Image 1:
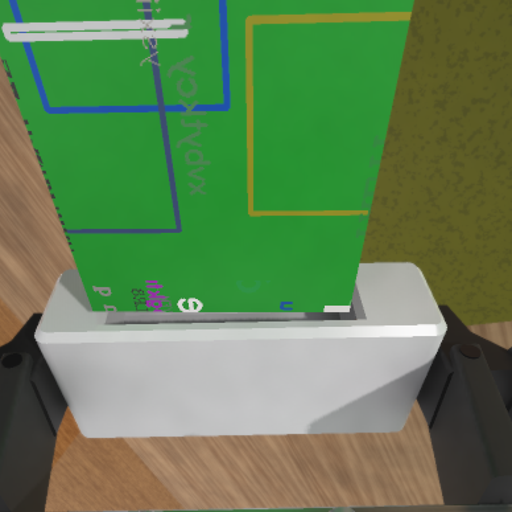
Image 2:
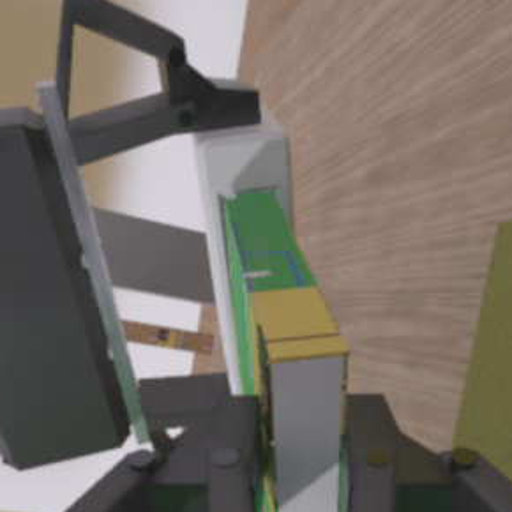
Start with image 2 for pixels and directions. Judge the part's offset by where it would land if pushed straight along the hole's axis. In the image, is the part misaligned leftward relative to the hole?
Yes

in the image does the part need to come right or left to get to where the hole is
right

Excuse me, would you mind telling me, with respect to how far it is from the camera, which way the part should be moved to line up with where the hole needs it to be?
Farther from the camera

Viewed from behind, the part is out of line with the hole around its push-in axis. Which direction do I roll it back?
Counterclockwise

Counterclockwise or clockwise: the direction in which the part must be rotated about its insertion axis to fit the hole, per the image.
counterclockwise
